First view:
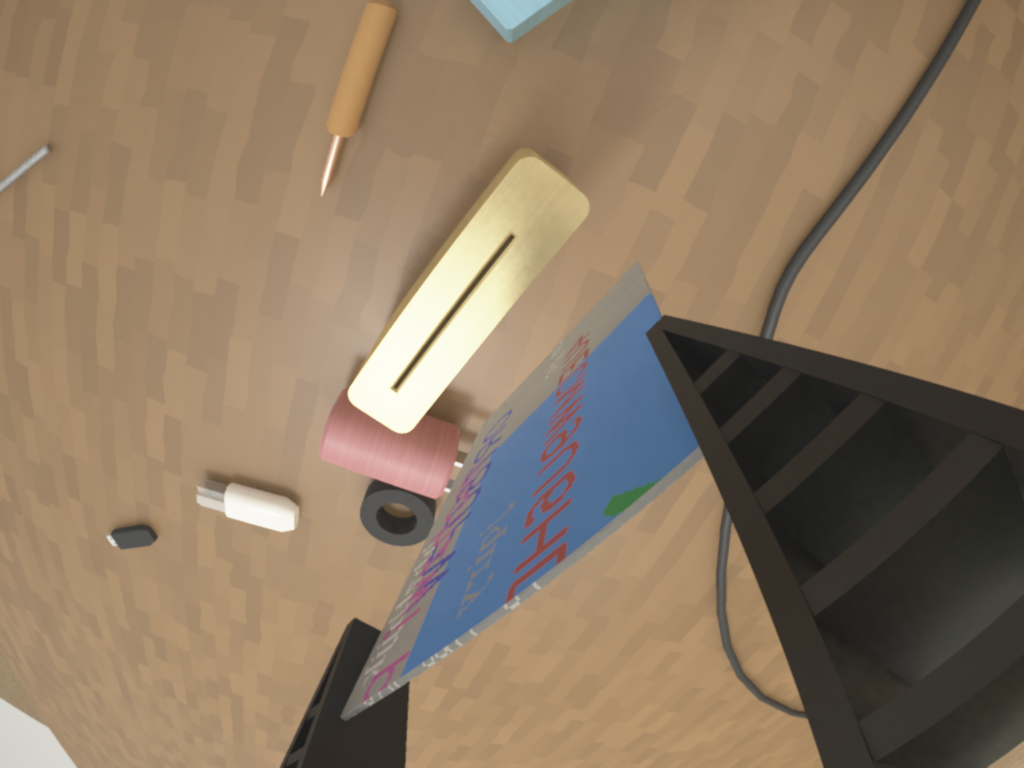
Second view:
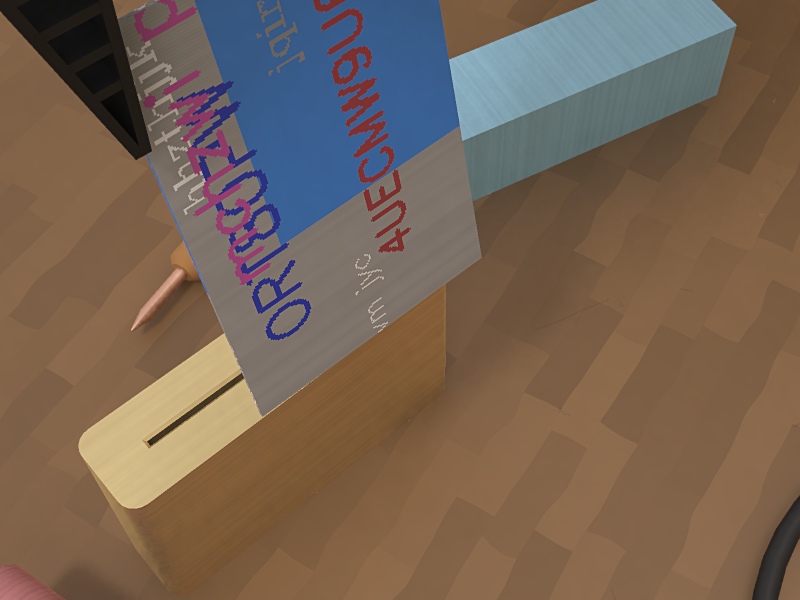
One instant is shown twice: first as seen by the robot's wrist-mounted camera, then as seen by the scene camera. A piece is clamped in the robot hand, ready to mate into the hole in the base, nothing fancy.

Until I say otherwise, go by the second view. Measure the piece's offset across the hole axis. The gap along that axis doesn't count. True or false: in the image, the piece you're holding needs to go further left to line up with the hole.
True
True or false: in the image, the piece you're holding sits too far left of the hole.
False
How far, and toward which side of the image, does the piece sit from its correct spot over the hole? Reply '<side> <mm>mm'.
right 25mm
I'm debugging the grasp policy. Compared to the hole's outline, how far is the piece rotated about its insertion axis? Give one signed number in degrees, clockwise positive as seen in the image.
2°
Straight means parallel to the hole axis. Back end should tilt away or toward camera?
toward
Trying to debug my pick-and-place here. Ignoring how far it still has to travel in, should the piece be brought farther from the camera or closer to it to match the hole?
Farther
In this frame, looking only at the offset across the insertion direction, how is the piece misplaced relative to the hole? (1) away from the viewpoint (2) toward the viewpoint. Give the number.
2
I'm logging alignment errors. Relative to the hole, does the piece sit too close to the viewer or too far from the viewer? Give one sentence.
It sits too close to the viewer.
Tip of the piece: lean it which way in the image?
Left
